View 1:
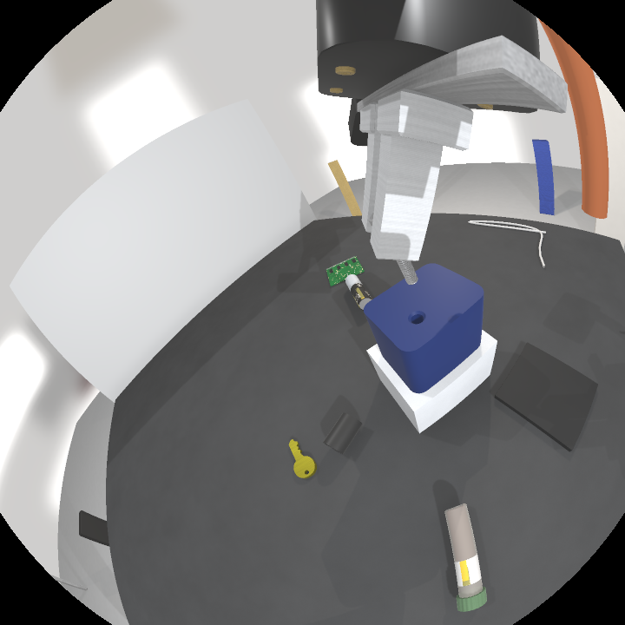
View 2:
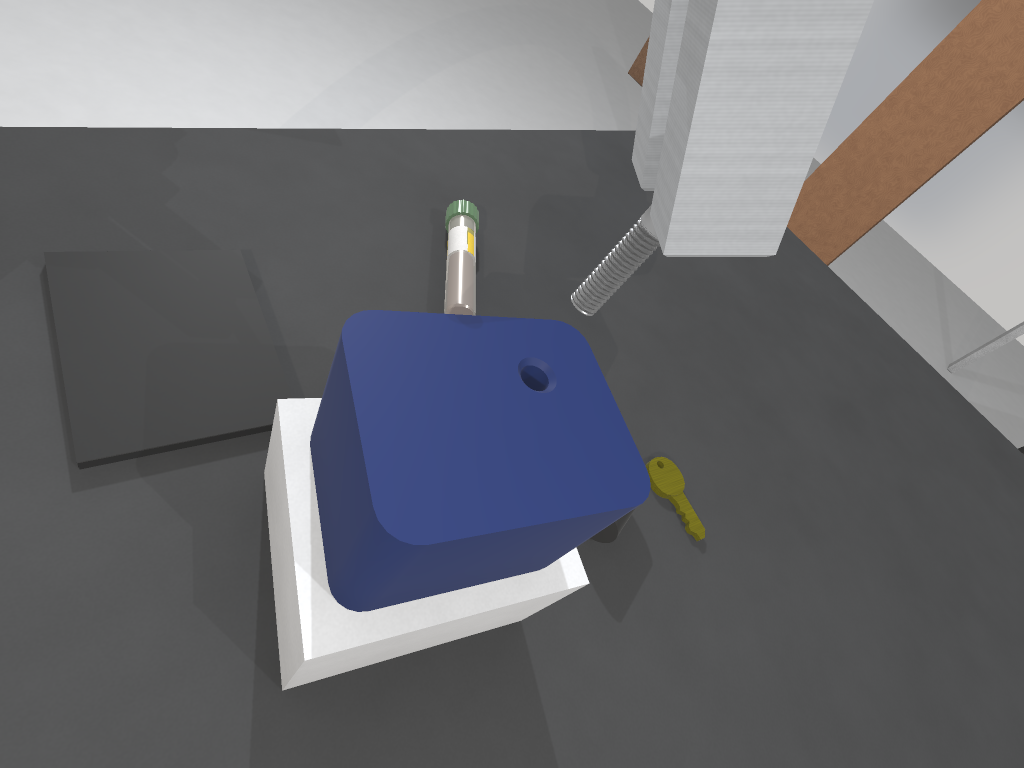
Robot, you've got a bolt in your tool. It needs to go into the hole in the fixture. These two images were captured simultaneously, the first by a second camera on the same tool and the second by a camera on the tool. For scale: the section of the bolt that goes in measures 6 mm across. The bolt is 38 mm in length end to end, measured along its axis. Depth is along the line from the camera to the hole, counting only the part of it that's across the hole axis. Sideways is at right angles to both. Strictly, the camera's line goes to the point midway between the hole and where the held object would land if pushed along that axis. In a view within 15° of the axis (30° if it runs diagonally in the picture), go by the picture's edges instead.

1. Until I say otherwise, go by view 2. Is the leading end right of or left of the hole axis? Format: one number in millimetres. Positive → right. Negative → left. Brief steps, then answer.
Leading end at (582, 305), hole at (537, 374)
Gap along the axis ≈ 23.4 mm
Pushed straight in, it lands at (529, 373)
Its miss has a component of 7.1 px left
Scale that way ≈ 4.38 px/mm
Offset = 7.1 / 4.38 = 1.6 mm
Final answer: -1.6
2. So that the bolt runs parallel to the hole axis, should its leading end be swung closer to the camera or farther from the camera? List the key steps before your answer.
Leading end at (582, 305)
10 mm back along its center line: (615, 268)
If it were straight, that would be at (610, 268)
The difference has a component of 4.2 px farther from the camera
At about 2.81 px/mm, that's 4.2 / 2.81 = 1.5 mm
Its top leans asin(1.5 / 10) = 9° that way, so its leading end points closer to the camera
Final answer: farther
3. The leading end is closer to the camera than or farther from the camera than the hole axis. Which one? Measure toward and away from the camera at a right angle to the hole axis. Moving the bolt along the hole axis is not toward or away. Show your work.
View 2: leading end at (582, 305), hole at (537, 374)
View 1: leading end at (412, 280), hole at (416, 317)
Let g be the gap along the axis, d the offset away from view 2's camera, and s the offset to the right in view 2
s ≈ -1.6 mm
In view 2 it looks 16.0 mm out along the axis: 0.73 g + 0.69 d + 0.01 s = 16.0
In view 1 it looks 17.3 mm out along the axis: 0.71 g - 0.66 d + 0.23 s = 17.3
Solving: g = 23.4 mm, d = -1.6 mm
Final answer: closer
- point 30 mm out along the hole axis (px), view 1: (405, 271)
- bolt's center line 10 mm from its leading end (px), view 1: (405, 265)
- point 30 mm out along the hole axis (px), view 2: (609, 283)
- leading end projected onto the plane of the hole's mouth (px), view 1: (420, 315)
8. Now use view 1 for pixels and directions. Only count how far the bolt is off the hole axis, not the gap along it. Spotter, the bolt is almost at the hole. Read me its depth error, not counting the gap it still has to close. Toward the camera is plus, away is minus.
-0.9 mm
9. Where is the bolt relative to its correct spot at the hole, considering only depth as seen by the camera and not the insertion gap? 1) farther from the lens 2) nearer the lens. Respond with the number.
1
